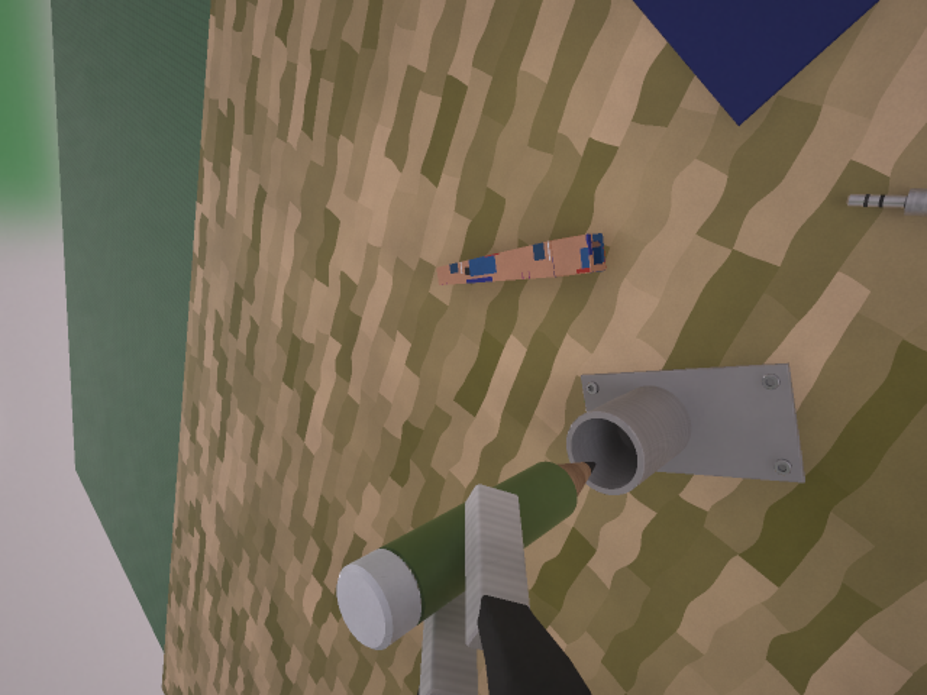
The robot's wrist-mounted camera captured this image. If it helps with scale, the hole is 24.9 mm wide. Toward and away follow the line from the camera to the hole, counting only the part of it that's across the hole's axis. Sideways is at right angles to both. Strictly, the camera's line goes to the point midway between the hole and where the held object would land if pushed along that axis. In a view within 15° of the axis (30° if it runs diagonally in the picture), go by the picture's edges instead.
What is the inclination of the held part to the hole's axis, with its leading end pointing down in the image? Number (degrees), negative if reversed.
0
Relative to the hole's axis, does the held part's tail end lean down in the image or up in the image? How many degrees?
0 degrees
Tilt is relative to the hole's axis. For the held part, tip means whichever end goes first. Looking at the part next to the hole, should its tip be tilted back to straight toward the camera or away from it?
Its tip should be tilted back toward the camera.
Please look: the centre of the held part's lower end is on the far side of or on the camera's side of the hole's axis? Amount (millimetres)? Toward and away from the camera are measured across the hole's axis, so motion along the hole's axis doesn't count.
Camera's side, 3.1 mm
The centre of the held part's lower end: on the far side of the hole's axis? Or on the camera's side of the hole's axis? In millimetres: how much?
Camera's side, 3.1 mm
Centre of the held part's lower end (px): [593, 464]
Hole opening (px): [602, 453]
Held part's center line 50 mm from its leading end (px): [497, 523]
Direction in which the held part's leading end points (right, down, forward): [0.66, -0.15, 0.74]
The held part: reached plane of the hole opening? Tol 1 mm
No
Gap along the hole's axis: 12.0 mm
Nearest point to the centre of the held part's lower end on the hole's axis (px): [584, 465]
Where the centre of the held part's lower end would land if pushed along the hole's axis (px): [611, 452]
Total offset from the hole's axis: 3.4 mm
